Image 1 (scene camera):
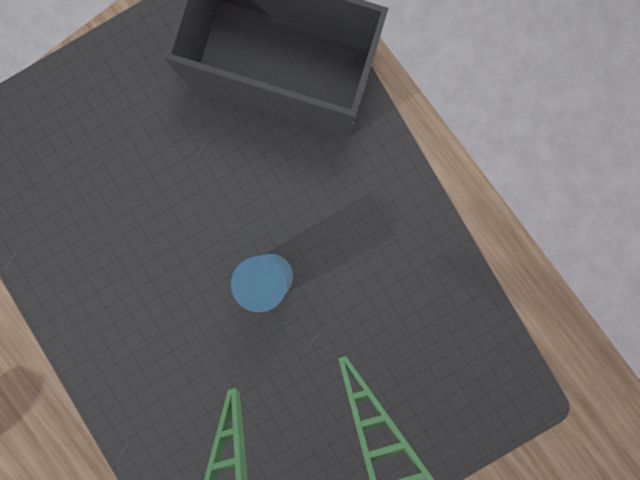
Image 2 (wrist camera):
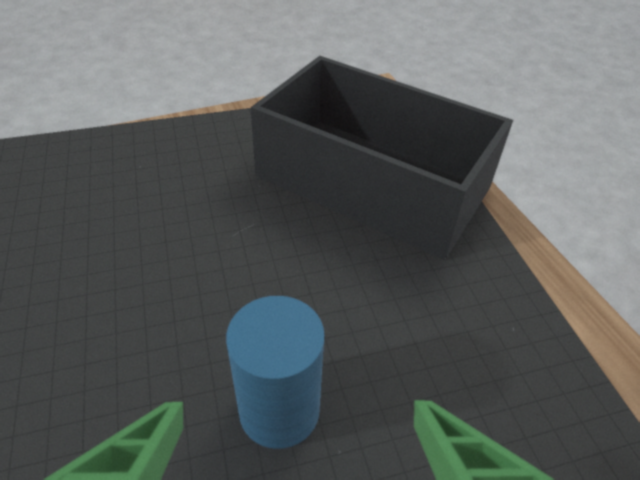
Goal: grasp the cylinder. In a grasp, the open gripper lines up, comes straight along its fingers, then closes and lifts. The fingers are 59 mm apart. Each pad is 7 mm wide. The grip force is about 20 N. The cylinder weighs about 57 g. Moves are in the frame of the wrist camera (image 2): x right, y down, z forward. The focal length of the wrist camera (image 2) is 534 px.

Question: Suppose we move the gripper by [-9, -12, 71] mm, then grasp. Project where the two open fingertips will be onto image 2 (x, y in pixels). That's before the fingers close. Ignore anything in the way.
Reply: [208, 324] and [360, 324]

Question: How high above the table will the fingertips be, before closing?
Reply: 58 mm

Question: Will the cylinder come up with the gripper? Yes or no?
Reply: Yes
